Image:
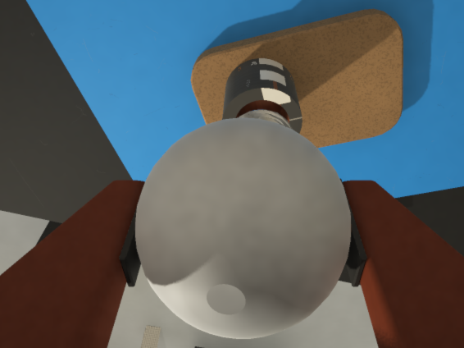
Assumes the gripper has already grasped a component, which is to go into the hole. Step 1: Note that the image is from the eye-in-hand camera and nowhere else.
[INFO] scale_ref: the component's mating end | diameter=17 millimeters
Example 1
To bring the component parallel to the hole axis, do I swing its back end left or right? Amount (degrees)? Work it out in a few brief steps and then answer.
Leading end at (261, 140)
50 mm back along its center line: (230, 279)
If it were straight, that would be at (273, 343)
The difference has a component of 36.2 px left
At about 7.4 px/mm, that's 36.2 / 7.4 = 4.9 mm
Its back end leans asin(4.9 / 50) = 6° that way, so its leading end points right
So: right, 6°

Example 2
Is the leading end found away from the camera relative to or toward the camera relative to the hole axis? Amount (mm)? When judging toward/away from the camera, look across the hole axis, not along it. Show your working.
Leading end at (261, 140), hole at (262, 124)
Gap along the axis ≈ 27.5 mm
Pushed straight in, it lands at (258, 89)
Its miss has a component of 35.0 px toward the camera
Scale that way ≈ 2.67 px/mm
Offset = 35.0 / 2.67 = 13.1 mm
So: toward, 13.1 mm

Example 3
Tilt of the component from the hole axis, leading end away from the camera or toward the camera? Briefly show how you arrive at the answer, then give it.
If it were straight, the component would be seen about 36° from end-on
It's seen about 21° from end-on
Its back end leans 36 - 21 = 15° toward the camera, so its leading end points away from the camera
So: away

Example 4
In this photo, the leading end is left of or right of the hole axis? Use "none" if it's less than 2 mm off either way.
none

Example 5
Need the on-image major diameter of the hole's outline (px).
55 px

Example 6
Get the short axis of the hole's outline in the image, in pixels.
46 px

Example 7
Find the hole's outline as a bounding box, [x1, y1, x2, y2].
[235, 100, 289, 145]

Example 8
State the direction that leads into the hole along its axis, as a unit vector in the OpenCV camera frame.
[0.00, -0.61, 0.80]
